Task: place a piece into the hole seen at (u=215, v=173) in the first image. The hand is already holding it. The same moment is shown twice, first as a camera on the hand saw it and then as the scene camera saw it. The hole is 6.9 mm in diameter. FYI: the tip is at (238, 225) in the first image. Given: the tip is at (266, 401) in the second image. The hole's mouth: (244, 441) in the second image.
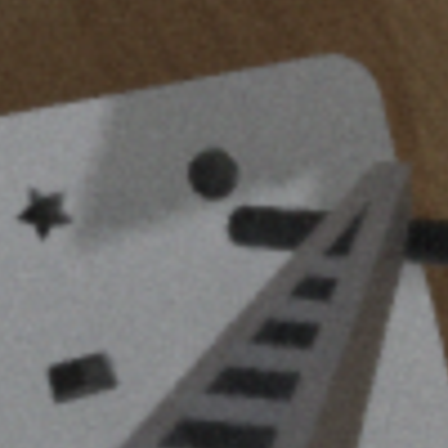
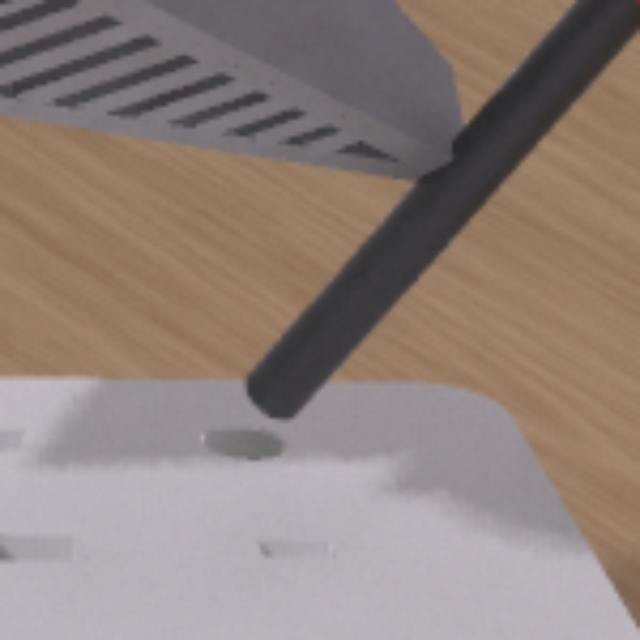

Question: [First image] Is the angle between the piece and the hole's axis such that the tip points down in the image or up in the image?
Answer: up
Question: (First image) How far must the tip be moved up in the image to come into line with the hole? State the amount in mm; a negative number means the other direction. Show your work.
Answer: Tip at (238, 225), hole at (215, 173)
Gap along the axis ≈ 7.3 mm
Pushed straight in, it lands at (224, 230)
Its miss has a component of 56.0 px down in the image
Scale that way ≈ 7.47 px/mm
Offset = 56.0 / 7.47 = 7.5 mm
Final answer: 7.5
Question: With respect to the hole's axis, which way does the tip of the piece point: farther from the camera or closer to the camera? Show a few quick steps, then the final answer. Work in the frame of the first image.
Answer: Tip at (238, 225)
30 mm back along its center line: (422, 240)
If it were straight, that would be at (309, 201)
The difference has a component of 102.7 px farther from the camera
At about 8.29 px/mm, that's 102.7 / 8.29 = 12.4 mm
Its tail end leans asin(12.4 / 30) = 24° that way, so its tip points closer to the camera
Final answer: closer
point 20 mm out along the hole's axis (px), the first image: (256, 154)
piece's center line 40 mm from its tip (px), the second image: (556, 72)
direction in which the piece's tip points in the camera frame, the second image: [-0.56, 0.65, 0.52]
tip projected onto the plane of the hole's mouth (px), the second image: (256, 479)
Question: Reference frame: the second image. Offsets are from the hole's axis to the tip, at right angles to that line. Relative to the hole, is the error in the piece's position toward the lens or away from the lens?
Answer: Toward the lens
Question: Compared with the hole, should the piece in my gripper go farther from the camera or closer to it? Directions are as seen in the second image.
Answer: It should go farther from the camera.
